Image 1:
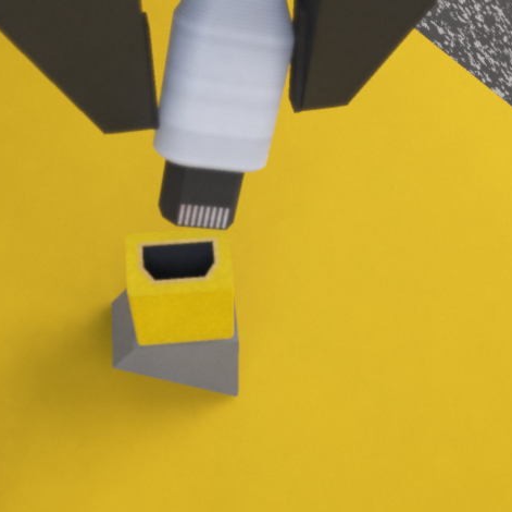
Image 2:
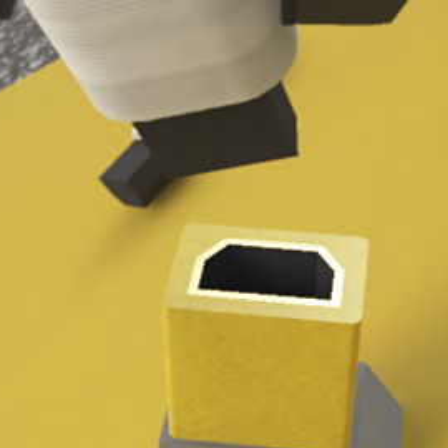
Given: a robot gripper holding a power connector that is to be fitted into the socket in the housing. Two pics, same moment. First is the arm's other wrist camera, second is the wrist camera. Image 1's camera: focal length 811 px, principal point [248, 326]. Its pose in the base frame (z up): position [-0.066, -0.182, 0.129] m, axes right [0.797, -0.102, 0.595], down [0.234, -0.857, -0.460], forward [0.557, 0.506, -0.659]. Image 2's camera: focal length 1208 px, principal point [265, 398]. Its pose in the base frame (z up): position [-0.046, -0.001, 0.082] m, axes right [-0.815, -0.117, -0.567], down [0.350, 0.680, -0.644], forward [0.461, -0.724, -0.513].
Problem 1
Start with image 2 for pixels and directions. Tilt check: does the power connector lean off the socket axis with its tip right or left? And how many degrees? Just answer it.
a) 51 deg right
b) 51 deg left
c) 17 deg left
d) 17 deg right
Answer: d
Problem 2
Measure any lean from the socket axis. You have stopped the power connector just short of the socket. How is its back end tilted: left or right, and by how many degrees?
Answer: Left, 17°
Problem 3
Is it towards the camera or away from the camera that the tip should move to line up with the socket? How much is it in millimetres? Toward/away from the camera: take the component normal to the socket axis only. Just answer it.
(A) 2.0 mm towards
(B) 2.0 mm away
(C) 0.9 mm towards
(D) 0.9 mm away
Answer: A
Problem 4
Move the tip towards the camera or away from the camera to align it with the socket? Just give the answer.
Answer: towards
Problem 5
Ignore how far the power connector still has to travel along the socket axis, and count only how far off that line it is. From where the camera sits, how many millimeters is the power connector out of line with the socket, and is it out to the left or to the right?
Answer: 3.5 mm, to the left
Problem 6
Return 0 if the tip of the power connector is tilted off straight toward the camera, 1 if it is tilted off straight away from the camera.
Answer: 1
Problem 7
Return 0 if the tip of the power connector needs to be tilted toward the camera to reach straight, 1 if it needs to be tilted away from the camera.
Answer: 0
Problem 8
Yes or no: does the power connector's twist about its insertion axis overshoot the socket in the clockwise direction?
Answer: No
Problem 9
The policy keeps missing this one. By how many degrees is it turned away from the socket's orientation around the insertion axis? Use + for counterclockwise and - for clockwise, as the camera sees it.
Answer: 5°
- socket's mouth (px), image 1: [178, 261]
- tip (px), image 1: [197, 218]
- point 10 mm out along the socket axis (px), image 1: [175, 227]
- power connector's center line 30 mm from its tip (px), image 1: [232, 37]
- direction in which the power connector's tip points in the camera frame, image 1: [-0.21, 0.83, 0.52]
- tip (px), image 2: [232, 136]
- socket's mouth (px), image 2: [268, 271]
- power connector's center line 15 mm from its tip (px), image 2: [177, 32]
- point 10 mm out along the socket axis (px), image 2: [270, 185]
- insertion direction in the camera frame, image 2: [-0.02, 0.73, 0.69]
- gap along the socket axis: 13.9 mm
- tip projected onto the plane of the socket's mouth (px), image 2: [233, 258]
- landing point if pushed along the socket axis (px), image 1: [199, 266]
